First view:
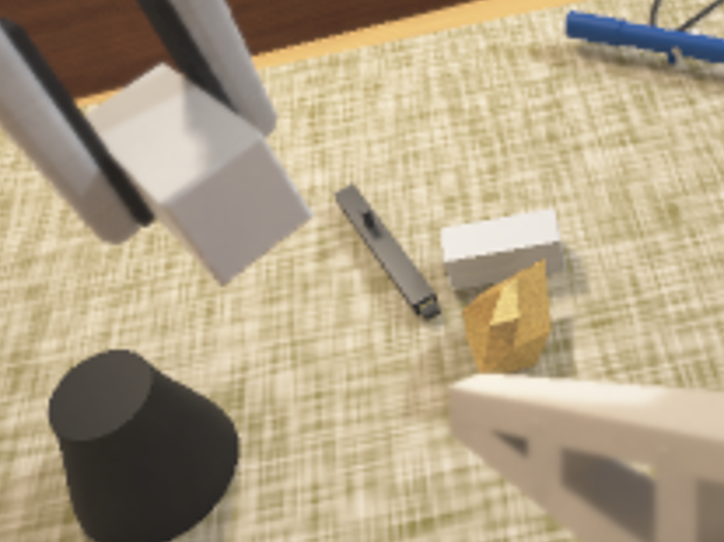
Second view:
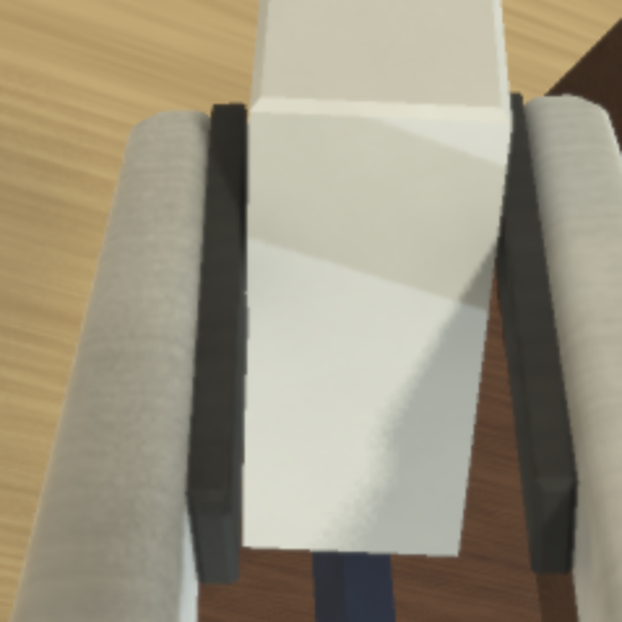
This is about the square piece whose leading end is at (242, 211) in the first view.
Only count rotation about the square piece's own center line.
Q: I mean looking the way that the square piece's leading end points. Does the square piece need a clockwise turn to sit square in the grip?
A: no
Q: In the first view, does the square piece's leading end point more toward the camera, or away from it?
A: toward
